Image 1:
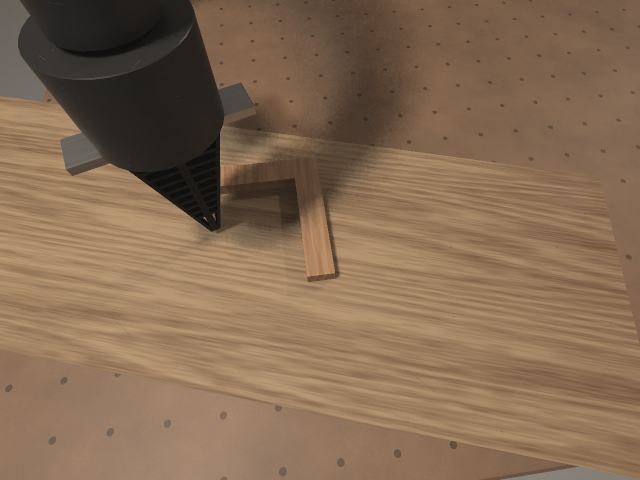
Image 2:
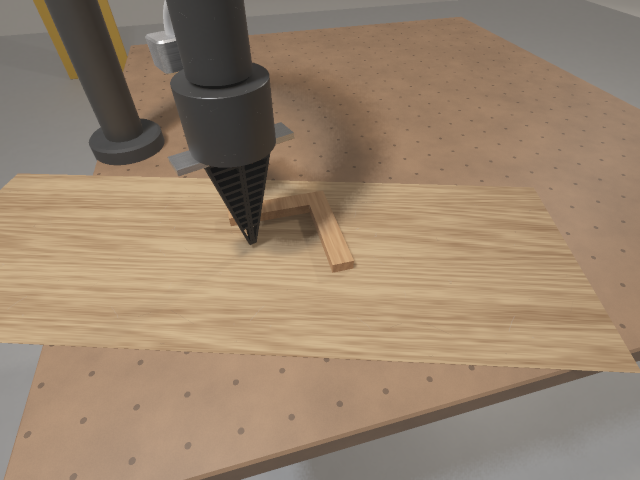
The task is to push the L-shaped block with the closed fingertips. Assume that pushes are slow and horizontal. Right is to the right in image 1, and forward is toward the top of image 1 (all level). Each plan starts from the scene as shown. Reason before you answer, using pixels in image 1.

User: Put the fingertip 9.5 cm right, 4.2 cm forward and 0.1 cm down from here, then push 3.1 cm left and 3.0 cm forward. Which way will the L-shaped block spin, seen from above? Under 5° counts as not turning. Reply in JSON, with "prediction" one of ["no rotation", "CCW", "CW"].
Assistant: Center of mass: [281, 198]
Path: [335, 185] to [299, 158]
Looking along the push, its line passes 4.0 cm right of the center of mass.
Pushing on the right turns it counterclockwise.
Answer: {"prediction": "CCW"}

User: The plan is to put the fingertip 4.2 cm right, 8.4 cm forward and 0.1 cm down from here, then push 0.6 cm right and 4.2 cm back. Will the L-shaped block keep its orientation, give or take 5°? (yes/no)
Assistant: Center of mass: [281, 198]
Path: [274, 148] to [278, 185]
Looking along the push, its line passes 0.1 cm right of the center of mass.
That leaves almost no lever to turn it.
Answer: yes

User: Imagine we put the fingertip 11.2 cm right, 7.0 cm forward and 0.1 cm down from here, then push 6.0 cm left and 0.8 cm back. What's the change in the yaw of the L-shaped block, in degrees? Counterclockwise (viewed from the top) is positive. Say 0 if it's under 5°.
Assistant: Center of mass: [281, 198]
Path: [354, 159] to [285, 167]
Looking along the push, its line passes 3.2 cm right of the center of mass.
Pushing on the right turns it counterclockwise.
Answer: 20

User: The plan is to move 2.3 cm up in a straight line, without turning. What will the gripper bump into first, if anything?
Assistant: Path of the gripper's tip: [215, 227] to [206, 211]
Height above the table: 0.7 cm to 3.0 cm
Nothing is in the way.
Answer: Nothing

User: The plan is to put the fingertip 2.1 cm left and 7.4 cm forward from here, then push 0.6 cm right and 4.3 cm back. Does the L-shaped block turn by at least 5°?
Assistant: Center of mass: [281, 198]
Path: [202, 155] to [201, 195]
Looking along the push, its line passes 6.5 cm right of the center of mass.
Pushing on the right turns it counterclockwise.
Answer: Yes.

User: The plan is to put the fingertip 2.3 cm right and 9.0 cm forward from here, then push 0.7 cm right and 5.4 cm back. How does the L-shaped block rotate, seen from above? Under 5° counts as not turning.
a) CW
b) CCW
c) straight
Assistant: Center of mass: [281, 198]
Path: [254, 141] to [257, 190]
Looking along the push, its line passes 1.9 cm right of the center of mass.
Pushing on the right turns it counterclockwise.
Answer: b

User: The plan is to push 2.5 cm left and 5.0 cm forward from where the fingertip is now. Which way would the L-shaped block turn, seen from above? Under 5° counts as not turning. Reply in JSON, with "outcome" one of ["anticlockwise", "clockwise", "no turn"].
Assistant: Center of mass: [281, 198]
Path: [215, 227] to [194, 176]
Looking along the push, its line passes 5.8 cm left of the center of mass.
Pushing on the left turns it clockwise.
Answer: {"outcome": "clockwise"}

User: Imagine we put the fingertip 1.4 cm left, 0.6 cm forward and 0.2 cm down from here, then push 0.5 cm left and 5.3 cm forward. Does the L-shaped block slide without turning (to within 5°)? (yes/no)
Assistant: Center of mass: [281, 198]
Path: [199, 222] to [203, 170]
Looking along the push, its line passes 6.6 cm left of the center of mass.
Pushing on the left turns it clockwise.
Answer: no
